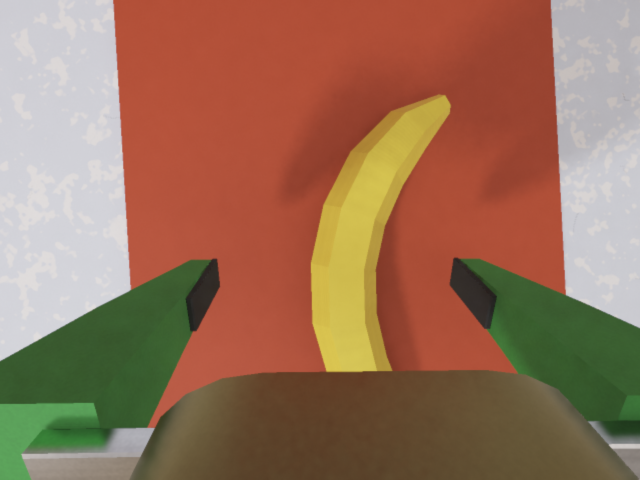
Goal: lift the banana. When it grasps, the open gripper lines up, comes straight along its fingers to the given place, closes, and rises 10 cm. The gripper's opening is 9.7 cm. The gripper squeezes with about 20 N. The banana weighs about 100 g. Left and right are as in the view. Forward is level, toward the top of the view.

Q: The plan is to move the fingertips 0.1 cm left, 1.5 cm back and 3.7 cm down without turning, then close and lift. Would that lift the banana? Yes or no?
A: Yes

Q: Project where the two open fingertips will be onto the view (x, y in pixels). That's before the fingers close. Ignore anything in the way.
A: [237, 294] and [421, 293]

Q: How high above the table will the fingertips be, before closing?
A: 0.6 cm

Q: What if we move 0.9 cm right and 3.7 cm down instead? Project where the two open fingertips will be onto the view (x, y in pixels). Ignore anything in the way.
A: [256, 264] and [440, 263]

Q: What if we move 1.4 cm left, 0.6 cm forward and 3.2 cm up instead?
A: [147, 262] and [446, 261]

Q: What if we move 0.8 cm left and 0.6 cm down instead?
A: [203, 271] and [427, 270]

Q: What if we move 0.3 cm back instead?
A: [219, 278] and [451, 277]

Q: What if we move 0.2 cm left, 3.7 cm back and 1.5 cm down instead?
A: [224, 349] and [434, 347]

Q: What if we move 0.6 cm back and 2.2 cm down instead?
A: [231, 281] and [432, 280]
